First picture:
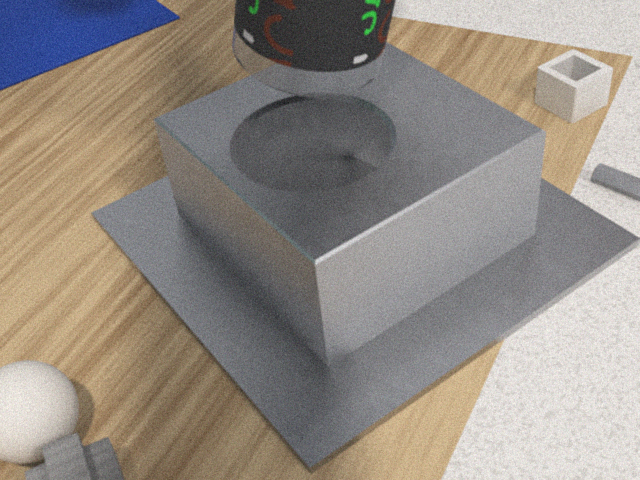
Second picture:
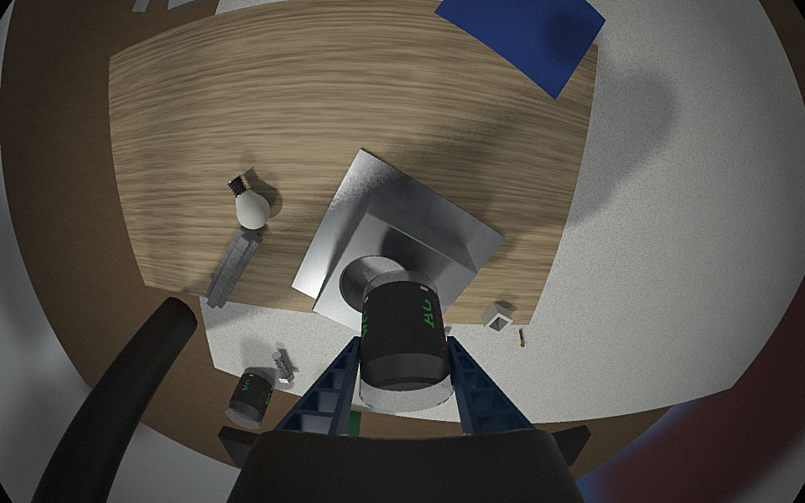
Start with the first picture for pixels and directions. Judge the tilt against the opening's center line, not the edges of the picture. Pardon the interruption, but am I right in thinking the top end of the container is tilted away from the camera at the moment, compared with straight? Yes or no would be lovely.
No
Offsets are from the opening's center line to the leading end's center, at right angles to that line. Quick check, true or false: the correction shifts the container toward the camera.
True
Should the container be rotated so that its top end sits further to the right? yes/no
no
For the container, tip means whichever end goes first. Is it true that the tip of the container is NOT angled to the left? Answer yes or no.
no
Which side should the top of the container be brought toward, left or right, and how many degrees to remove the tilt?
Left, 13°
